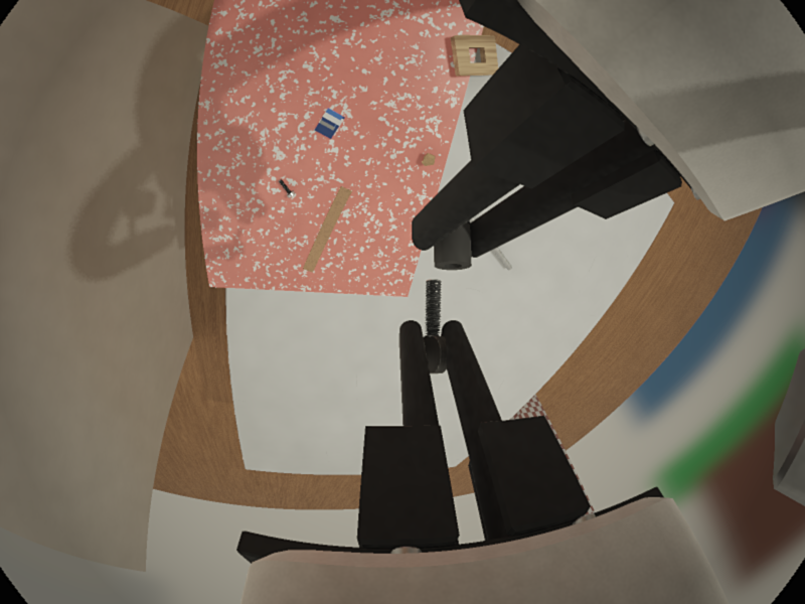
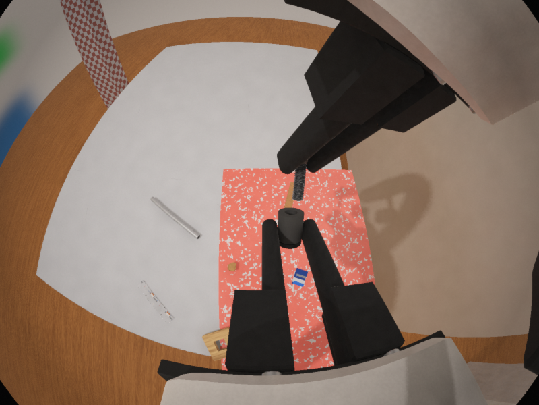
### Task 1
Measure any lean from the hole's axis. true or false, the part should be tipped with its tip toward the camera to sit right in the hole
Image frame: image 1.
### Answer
true
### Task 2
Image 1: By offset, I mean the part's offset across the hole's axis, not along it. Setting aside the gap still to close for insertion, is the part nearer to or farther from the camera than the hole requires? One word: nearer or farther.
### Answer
farther
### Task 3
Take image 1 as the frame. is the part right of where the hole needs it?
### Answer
no
